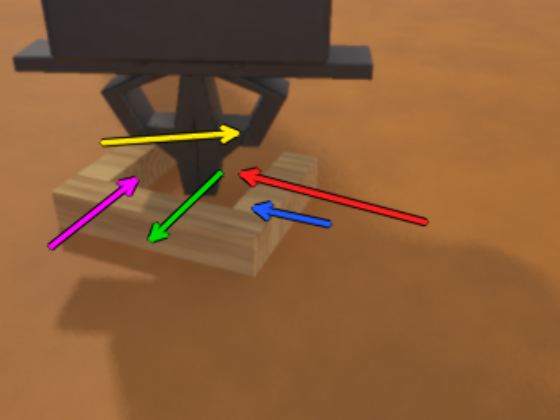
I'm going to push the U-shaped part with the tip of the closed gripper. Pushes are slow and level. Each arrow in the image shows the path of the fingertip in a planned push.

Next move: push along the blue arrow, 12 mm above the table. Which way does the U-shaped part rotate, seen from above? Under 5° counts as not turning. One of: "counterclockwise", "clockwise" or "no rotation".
no rotation
